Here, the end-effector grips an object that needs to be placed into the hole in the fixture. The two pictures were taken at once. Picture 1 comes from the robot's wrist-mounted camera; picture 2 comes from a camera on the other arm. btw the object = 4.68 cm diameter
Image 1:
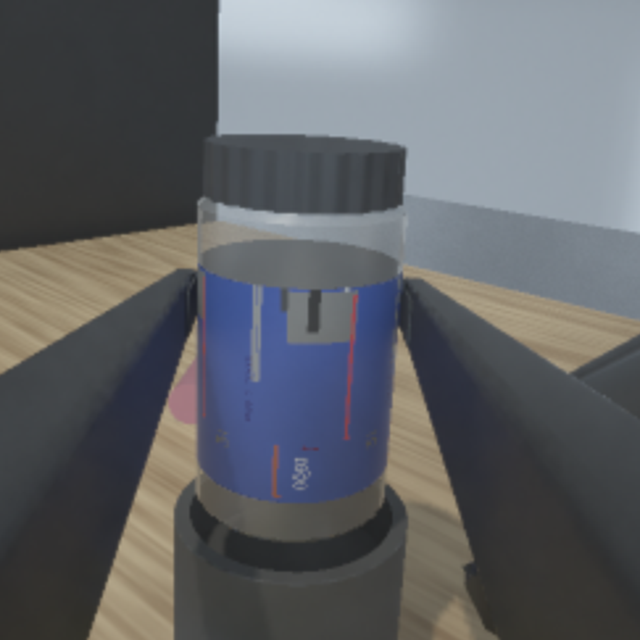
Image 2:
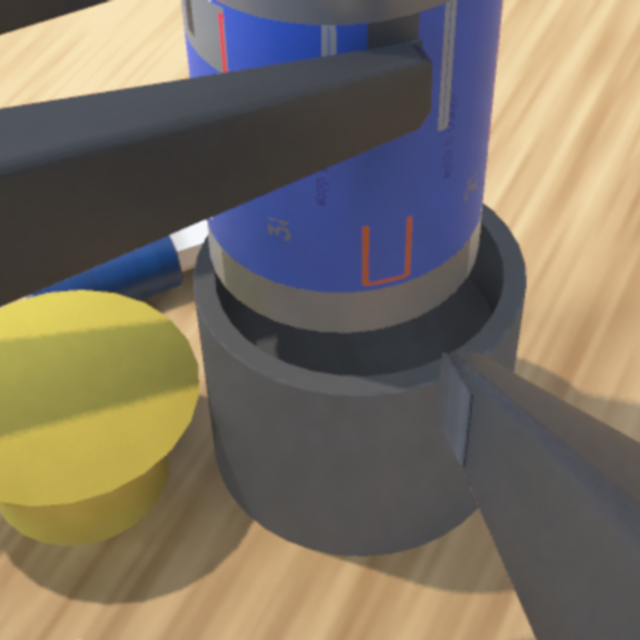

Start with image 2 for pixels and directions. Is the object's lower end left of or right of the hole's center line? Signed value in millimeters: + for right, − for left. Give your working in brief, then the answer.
Lower end at (342, 243), hole at (357, 268)
Gap along the axis ≈ 6.4 mm
Pushed straight in, it lands at (342, 270)
Its miss has a component of 14.9 px left
Scale that way ≈ 5.58 px/mm
Offset = 14.9 / 5.58 = 2.7 mm
Answer: -2.7

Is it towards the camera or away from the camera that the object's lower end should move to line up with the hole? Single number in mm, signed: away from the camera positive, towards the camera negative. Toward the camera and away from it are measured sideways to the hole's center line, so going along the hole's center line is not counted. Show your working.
Image 2: lower end at (342, 243), hole at (357, 268)
Image 1: lower end at (290, 490), hole at (291, 507)
Let g be the gap along the axis, d the offset away from image 2's camera, and s the offset to the right in image 2
s ≈ -2.7 mm
In image 2 it looks 4.4 mm out along the axis: 0.72 g + 0.69 d + 0.01 s = 4.4
In image 1 it looks -0.4 mm across the axis (right is positive): -0.95 d + 0.3 s = -0.4
Solving: g = 6.6 mm, d = -0.4 mm
Answer: 0.4

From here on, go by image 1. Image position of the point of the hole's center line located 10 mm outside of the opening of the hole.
(293, 472)

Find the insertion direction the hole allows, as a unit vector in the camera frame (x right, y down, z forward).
[-0.04, 0.96, 0.27]

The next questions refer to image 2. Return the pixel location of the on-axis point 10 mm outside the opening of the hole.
(357, 227)

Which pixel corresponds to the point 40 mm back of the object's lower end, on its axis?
(340, 49)

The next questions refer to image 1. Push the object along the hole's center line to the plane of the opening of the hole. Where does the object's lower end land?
(289, 513)
